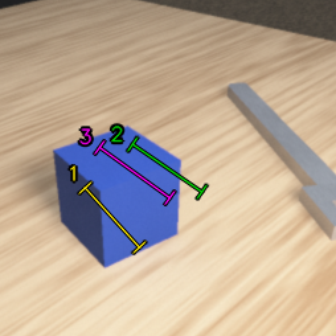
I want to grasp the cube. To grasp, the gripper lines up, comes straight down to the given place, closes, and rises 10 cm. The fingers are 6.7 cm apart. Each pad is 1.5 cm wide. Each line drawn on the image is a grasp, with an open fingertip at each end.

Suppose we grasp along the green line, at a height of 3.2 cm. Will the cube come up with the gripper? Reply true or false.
false
